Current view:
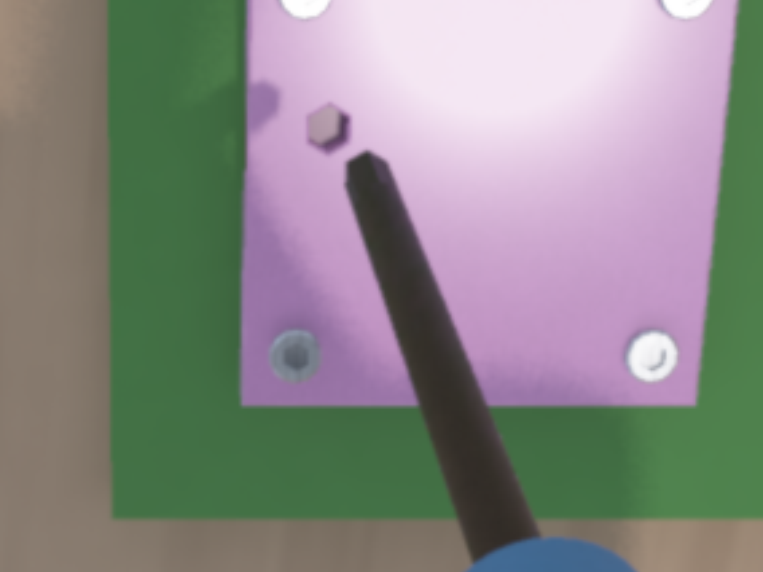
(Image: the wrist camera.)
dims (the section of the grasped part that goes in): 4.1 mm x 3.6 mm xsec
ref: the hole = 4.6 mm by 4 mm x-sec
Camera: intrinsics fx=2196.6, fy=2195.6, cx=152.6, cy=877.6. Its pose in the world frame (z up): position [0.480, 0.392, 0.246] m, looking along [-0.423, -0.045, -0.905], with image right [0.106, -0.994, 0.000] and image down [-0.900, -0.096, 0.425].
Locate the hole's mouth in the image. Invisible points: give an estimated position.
(328, 129)
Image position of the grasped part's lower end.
(365, 172)
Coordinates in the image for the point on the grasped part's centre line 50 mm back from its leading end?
(446, 387)
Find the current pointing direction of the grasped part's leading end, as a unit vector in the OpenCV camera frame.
[-0.02, -0.55, 0.83]
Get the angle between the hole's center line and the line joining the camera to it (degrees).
7.7 degrees
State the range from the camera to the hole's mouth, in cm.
23.7 cm
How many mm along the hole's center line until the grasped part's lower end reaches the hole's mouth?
Hard to tell when looking along the axis: probably 23 to 48 mm. A side view would help.
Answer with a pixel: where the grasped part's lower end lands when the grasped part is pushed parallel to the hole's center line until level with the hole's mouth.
(329, 118)
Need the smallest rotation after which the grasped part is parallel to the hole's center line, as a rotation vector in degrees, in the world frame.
[-2, 8, 0]
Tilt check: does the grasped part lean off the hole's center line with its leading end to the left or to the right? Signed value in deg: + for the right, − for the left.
-1.4
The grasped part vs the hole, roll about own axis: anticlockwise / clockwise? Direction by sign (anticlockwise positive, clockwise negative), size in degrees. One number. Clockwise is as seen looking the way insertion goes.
0.0
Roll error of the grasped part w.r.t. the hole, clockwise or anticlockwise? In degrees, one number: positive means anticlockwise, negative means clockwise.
0.0
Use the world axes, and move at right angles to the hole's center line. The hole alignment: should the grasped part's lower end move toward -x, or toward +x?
-x
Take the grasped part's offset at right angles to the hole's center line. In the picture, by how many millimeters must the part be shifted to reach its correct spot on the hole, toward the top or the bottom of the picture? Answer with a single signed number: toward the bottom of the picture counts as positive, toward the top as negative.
+1.1 mm
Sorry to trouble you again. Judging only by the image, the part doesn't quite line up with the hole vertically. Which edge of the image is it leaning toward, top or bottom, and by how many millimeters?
Top, 1.1 mm
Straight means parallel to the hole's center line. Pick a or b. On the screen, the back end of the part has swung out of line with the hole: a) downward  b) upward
a
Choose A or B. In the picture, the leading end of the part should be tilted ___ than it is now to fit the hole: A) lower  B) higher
A
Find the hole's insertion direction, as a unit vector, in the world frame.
[0.00, 0.00, -1.00]
